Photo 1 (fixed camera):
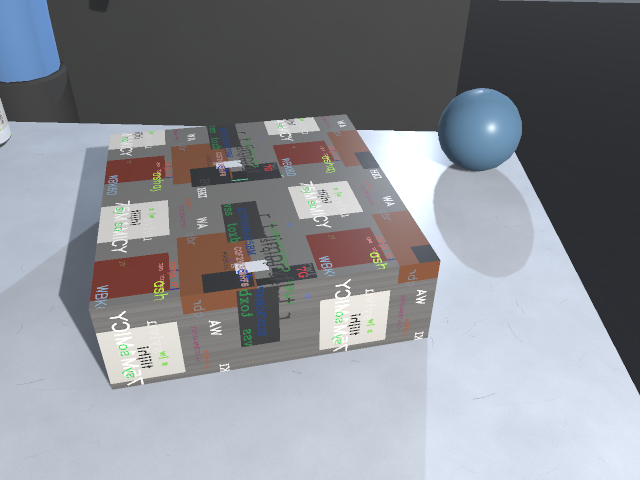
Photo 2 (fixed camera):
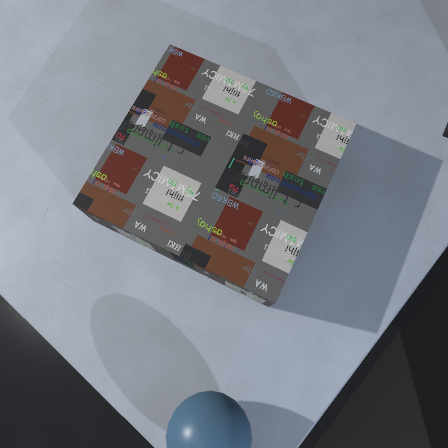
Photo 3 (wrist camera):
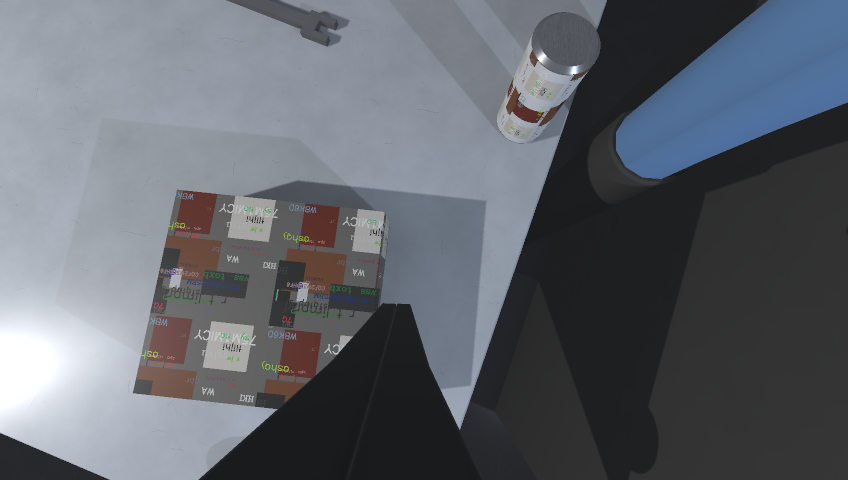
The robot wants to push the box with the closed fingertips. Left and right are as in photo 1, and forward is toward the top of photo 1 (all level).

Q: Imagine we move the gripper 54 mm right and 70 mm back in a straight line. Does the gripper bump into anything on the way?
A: No
